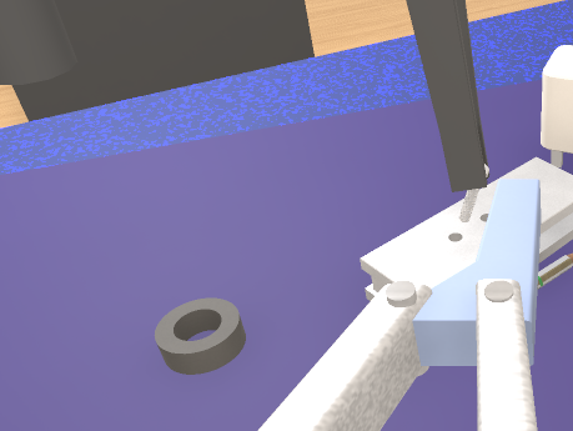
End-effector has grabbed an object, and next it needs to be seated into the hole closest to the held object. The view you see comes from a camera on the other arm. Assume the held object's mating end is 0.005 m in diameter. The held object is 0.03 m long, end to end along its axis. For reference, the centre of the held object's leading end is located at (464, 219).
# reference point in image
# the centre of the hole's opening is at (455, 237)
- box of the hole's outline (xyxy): [448, 232, 462, 241]
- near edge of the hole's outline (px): (455, 241)
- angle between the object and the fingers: 34.5°
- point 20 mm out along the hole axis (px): (453, 201)
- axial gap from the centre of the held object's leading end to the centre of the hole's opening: 10.2 mm
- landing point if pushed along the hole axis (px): (465, 236)

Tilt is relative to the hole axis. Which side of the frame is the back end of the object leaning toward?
Right

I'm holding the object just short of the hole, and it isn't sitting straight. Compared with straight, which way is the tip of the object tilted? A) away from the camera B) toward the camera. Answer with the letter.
A

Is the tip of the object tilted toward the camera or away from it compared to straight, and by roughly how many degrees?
Away from the camera, 6.0°

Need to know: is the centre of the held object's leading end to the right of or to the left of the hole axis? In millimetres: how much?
right, 4.3 mm

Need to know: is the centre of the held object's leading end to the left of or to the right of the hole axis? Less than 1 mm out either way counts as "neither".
right
